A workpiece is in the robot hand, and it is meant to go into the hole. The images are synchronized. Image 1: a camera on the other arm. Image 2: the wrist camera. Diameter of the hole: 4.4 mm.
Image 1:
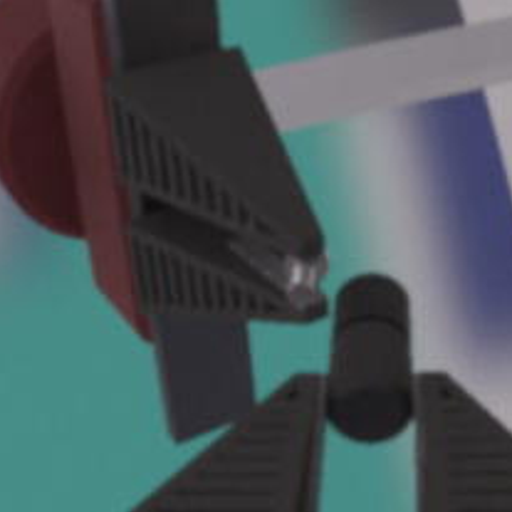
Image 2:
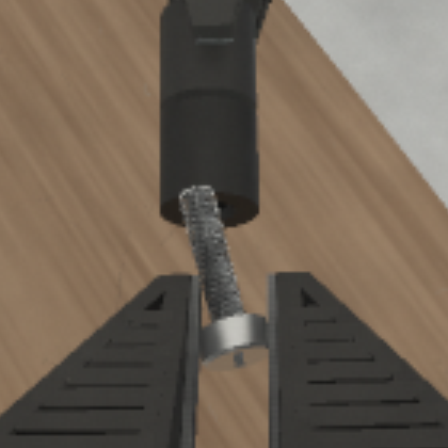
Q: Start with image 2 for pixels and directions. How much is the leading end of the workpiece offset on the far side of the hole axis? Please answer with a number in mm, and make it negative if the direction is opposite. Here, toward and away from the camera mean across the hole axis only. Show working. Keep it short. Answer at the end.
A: Image 2: tip at (195, 193), hole at (209, 211)
Image 1: tip at (300, 293), hole at (372, 305)
Let g be the gap along the axis, d the offset away from image 2's camera, and s the offset to the right in image 2
s ≈ -1.6 mm
In image 2 it looks -2.0 mm out along the axis: 0.93 g + 0.37 d = -2.0
In image 1 it looks -11.3 mm across the axis (right is positive): 0.99 d + 0.1 s = -11.3
Solving: g = 2.3 mm, d = -11.3 mm
Answer: -11.3
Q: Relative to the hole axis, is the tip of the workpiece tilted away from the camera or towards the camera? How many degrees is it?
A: 2° away
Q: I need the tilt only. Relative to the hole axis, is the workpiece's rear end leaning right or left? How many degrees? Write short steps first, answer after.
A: Tip at (195, 193)
10 mm back along its center line: (217, 277)
If it were straight, that would be at (195, 280)
The difference has a component of 21.6 px right
At about 9.42 px/mm, that's 21.6 / 9.42 = 2.3 mm
Its rear end leans asin(2.3 / 10) = 13° that way, so its tip points left
Answer: 13° right
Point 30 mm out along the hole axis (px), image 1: (374, 217)
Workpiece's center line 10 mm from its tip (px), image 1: (304, 275)
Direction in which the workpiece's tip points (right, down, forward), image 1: [-0.01, 0.32, -0.95]
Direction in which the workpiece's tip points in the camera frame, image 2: [-0.22, -0.89, 0.41]
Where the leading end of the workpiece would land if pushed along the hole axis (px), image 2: (195, 173)
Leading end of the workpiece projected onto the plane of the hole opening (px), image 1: (299, 301)
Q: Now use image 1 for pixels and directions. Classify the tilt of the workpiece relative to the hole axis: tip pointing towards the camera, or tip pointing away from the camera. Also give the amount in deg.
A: 13° towards
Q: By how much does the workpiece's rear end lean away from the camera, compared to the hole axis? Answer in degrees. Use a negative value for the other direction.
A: 13
